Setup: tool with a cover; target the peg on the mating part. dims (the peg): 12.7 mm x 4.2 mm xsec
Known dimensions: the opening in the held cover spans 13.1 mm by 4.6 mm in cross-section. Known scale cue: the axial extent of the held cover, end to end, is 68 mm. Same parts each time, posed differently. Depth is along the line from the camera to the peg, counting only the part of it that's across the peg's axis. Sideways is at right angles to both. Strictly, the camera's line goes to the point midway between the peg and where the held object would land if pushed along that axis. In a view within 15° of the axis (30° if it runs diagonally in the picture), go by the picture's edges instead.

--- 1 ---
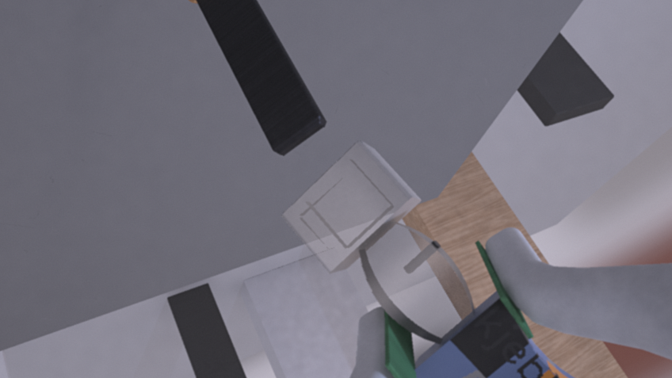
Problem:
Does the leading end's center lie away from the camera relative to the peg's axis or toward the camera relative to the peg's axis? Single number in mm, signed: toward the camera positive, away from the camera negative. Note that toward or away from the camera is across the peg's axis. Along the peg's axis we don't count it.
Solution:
-4

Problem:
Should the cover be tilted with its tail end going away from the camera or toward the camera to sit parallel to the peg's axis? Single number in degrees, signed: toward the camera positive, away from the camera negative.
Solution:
9

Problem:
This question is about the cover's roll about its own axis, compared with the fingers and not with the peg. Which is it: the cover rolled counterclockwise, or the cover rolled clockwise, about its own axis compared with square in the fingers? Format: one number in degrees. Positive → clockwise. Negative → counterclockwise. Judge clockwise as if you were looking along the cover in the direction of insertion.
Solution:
1

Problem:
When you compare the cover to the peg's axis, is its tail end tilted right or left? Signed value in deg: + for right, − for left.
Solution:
12

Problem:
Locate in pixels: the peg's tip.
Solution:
(301, 139)

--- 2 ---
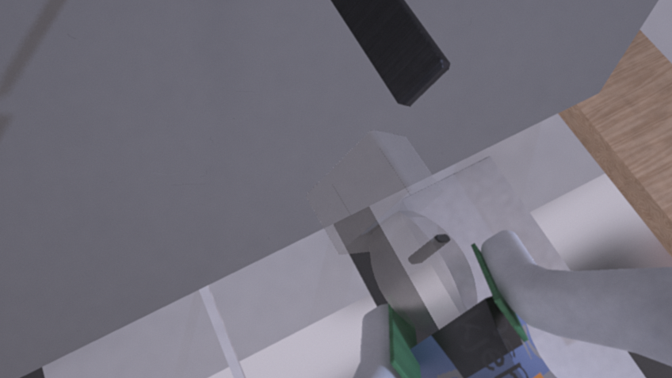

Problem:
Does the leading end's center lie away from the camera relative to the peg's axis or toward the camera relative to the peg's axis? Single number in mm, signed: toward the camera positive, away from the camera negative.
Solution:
-10

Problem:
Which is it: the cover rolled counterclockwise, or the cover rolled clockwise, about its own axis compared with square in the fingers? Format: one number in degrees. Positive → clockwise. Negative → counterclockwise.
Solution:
-17

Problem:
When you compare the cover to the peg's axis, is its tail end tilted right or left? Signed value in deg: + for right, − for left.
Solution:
2

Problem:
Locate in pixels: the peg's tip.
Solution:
(426, 87)

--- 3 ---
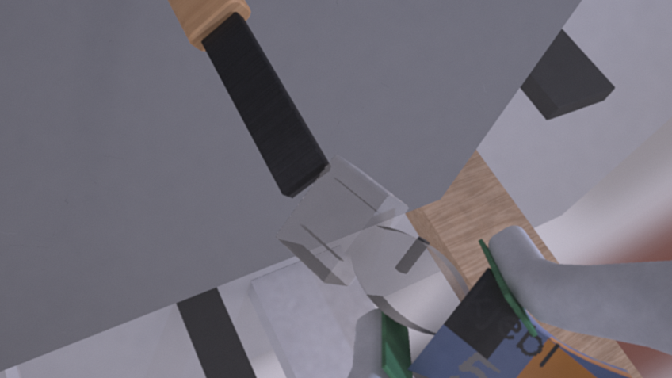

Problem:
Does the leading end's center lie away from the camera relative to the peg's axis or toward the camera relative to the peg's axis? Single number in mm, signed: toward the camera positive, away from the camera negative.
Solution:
0

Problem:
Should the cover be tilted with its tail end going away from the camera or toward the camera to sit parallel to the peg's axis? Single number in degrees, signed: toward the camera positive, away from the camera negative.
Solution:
-7

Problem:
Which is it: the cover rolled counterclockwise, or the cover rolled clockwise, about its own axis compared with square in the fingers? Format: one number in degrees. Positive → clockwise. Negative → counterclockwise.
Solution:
-2

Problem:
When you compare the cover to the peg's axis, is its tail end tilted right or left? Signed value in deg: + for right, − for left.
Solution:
18

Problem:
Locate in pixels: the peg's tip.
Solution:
(308, 183)
